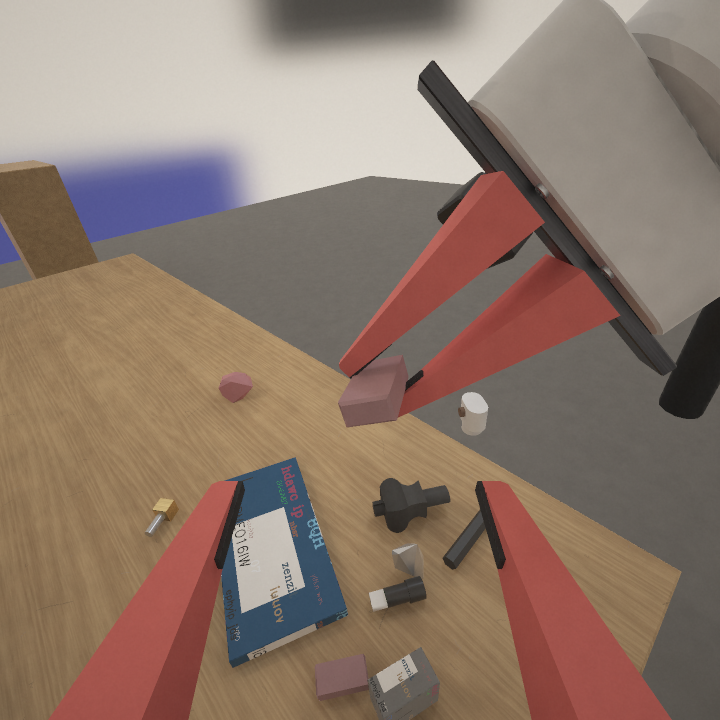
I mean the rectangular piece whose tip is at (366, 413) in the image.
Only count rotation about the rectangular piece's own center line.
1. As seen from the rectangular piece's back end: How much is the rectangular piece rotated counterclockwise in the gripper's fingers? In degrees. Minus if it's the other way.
+28

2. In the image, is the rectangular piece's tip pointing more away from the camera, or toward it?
toward

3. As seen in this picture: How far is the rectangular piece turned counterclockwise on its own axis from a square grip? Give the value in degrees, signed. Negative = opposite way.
-28

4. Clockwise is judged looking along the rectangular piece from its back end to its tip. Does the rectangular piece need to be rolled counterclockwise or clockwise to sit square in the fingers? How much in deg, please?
28° clockwise
